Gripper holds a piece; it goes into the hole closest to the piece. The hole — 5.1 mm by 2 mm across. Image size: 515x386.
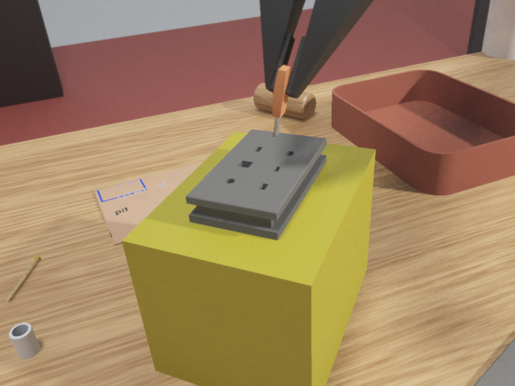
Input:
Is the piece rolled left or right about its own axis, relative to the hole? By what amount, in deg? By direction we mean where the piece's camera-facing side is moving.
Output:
Hard to tell from this view: probably between 11° left and 35° right. I'd look again from closer, or from another side.
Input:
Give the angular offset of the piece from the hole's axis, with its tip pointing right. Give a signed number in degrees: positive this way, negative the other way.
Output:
-9
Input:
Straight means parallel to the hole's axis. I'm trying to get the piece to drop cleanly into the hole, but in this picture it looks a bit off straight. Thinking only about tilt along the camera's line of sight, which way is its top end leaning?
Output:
Toward the camera
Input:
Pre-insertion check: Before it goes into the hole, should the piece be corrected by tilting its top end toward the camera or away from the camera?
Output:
Its top end should be tilted 4° away from the camera.
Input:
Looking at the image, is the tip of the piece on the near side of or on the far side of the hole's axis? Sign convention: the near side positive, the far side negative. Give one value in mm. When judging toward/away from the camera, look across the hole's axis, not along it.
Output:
-1.1
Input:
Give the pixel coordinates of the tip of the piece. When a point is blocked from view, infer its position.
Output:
(275, 134)
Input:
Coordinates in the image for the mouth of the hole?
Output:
(277, 169)
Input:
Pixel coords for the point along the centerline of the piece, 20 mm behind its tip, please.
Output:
(281, 93)
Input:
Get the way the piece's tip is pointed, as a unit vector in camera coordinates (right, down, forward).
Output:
[-0.09, 0.80, 0.59]
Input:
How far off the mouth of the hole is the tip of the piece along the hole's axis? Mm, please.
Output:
17.0 mm
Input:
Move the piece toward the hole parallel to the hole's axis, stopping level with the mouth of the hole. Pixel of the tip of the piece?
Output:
(277, 167)
